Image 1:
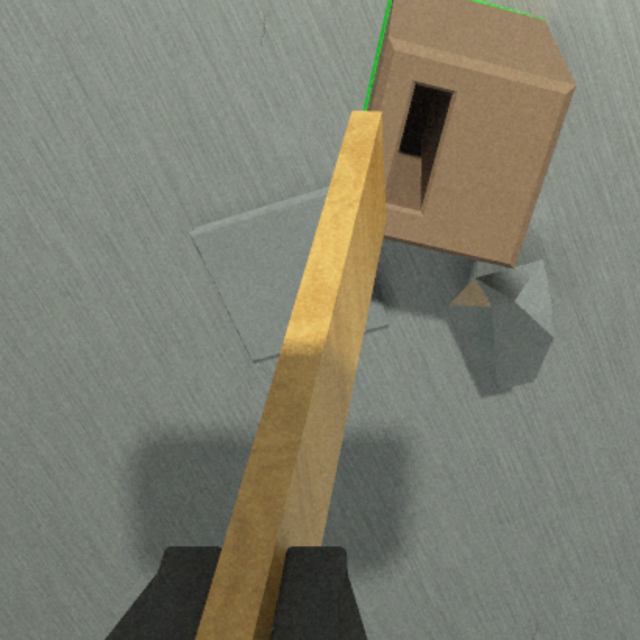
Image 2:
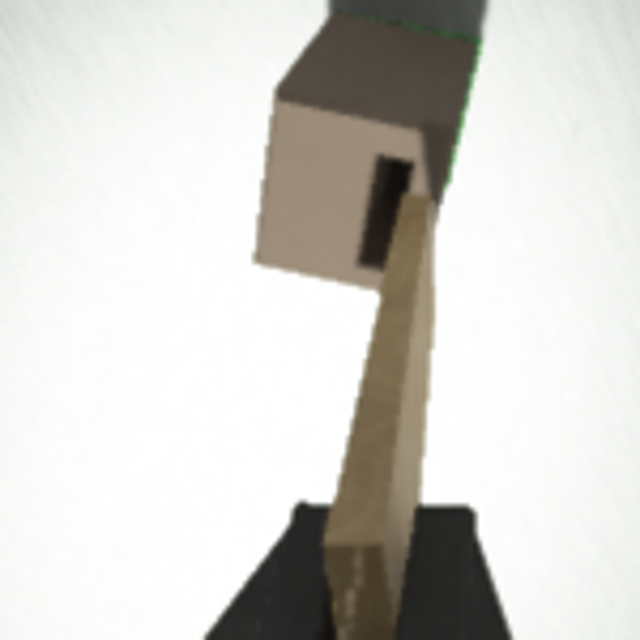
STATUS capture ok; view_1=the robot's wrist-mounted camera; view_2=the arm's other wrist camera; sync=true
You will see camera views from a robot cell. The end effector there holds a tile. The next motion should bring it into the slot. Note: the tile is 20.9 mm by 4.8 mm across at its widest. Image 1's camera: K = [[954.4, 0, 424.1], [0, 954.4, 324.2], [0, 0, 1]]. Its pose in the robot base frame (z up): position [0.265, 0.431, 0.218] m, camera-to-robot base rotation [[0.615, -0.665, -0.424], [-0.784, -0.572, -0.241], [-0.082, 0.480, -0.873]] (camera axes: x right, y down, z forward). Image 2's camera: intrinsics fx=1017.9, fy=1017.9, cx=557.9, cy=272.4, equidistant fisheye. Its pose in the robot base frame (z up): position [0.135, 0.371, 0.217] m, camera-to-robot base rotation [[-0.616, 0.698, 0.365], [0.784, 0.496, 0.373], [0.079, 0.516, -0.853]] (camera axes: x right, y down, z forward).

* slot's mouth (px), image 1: (418, 151)
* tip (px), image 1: (370, 167)
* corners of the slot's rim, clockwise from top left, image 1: (415, 84), (452, 94), (420, 212), (385, 204)
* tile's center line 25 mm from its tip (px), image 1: (348, 255)
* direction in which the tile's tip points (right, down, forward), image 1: [0.08, -0.64, 0.76]
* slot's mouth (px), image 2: (384, 214)
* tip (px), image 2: (420, 253)
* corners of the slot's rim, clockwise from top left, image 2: (377, 154), (414, 162), (392, 271), (357, 264)
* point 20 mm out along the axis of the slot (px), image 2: (366, 269)
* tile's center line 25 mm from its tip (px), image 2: (412, 308)
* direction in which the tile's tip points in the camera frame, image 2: [-0.08, -0.34, 0.94]
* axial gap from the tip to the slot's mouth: 11.9 mm
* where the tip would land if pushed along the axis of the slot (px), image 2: (428, 221)
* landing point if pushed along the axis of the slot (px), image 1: (373, 143)
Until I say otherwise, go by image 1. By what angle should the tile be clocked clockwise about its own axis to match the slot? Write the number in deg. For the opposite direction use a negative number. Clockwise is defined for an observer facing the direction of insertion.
14
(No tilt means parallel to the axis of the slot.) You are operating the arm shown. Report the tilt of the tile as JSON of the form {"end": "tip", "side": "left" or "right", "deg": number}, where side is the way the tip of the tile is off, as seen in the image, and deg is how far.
{"end": "tip", "side": "right", "deg": 4}
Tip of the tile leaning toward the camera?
Yes
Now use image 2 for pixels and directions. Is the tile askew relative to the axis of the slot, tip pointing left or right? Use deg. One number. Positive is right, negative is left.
-1
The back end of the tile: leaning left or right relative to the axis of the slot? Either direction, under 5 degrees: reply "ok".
ok
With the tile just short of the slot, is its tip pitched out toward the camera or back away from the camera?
Back away from the camera
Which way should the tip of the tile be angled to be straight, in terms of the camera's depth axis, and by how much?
Toward the camera, 11°
